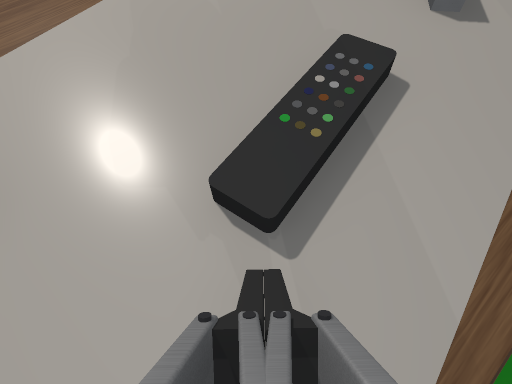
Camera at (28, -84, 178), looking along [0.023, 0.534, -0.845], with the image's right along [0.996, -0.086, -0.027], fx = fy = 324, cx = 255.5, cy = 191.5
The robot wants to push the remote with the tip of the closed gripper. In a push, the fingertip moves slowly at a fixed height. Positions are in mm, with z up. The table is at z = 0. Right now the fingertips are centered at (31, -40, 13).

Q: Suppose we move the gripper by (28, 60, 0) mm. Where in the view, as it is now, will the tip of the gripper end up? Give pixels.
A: (299, 187)

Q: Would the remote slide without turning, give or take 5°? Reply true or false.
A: true
